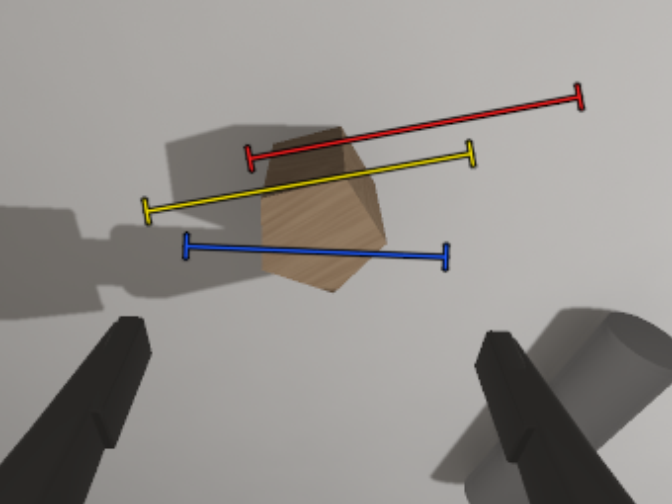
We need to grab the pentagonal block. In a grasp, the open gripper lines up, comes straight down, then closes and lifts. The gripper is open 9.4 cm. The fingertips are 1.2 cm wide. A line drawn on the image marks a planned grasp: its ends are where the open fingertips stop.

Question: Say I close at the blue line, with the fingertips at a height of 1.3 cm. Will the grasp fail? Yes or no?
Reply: Yes
